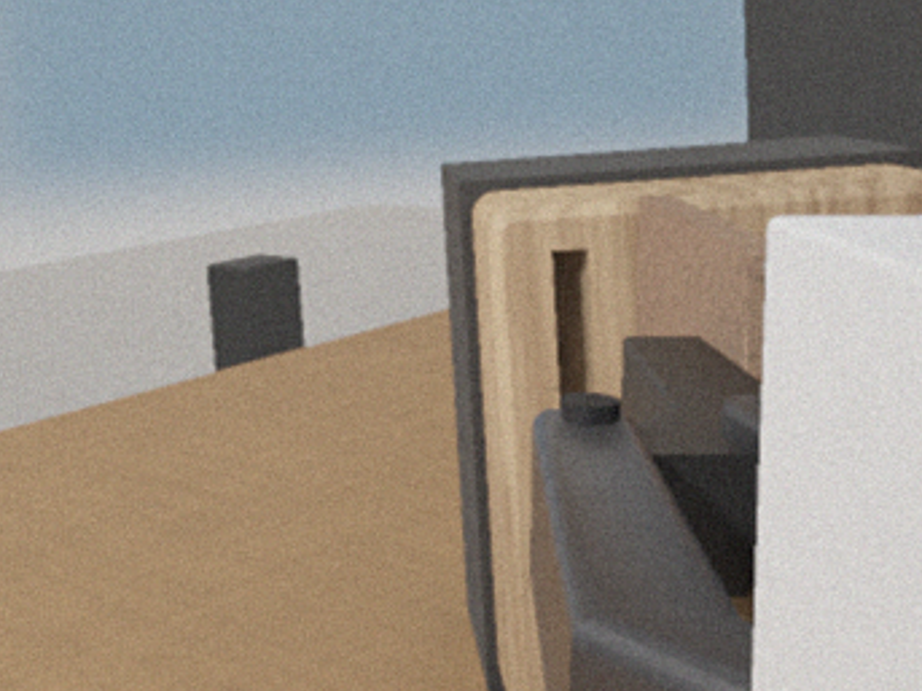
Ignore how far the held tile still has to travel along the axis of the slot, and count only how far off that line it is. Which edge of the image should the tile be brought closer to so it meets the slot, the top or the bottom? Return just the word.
bottom
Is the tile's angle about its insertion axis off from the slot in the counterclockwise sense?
No.
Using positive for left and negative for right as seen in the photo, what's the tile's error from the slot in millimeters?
-9.2 mm
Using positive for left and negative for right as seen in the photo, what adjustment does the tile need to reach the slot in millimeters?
+9.2 mm
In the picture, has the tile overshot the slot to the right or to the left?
It has overshot to the right.
